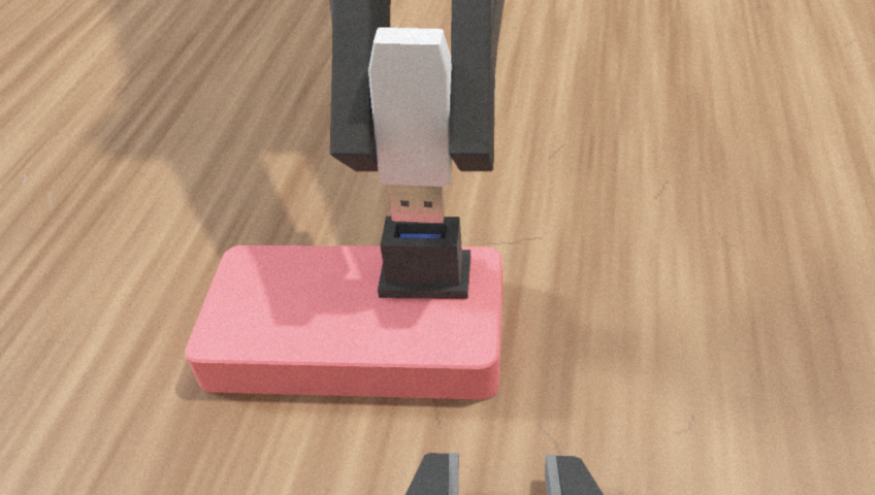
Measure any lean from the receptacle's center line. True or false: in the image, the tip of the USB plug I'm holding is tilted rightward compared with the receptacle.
False
